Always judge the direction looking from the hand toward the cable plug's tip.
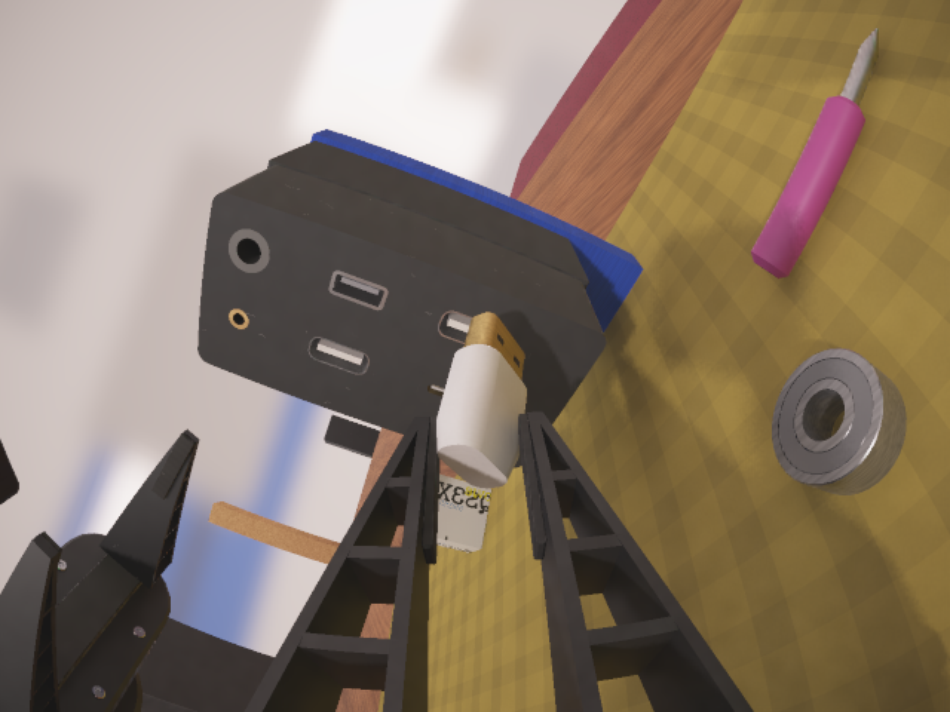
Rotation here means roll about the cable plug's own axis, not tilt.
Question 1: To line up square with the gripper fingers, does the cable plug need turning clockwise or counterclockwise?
Clockwise

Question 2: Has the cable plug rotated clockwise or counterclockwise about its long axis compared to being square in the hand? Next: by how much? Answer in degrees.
31° counterclockwise
